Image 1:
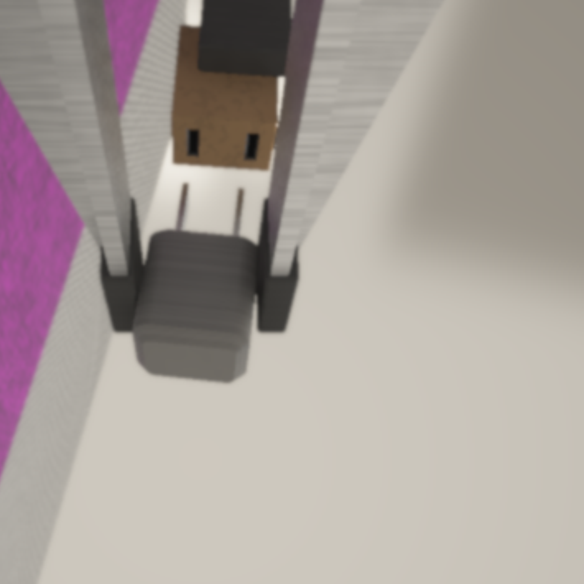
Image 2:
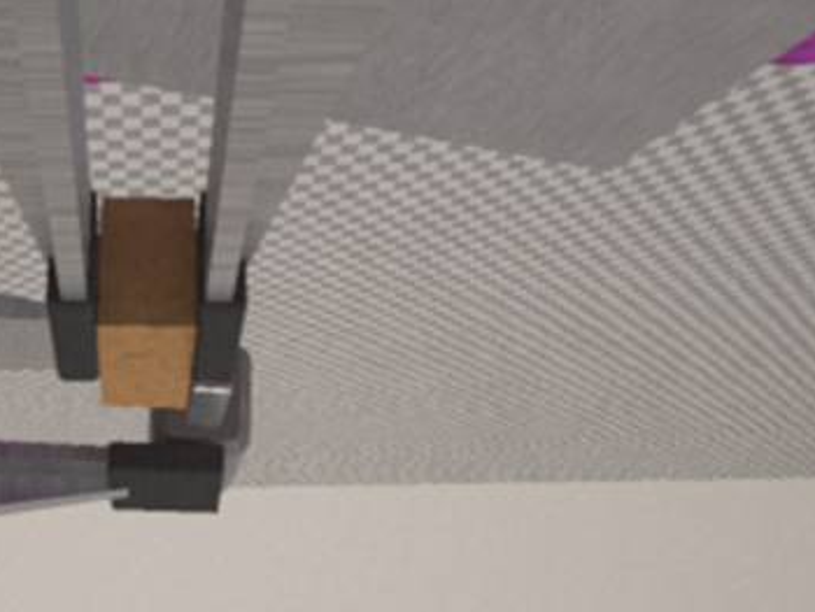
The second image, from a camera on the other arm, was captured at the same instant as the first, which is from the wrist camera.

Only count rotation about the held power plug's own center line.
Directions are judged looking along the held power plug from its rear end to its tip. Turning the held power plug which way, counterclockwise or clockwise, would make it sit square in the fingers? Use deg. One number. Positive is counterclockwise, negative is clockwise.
0

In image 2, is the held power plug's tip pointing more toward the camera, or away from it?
Toward
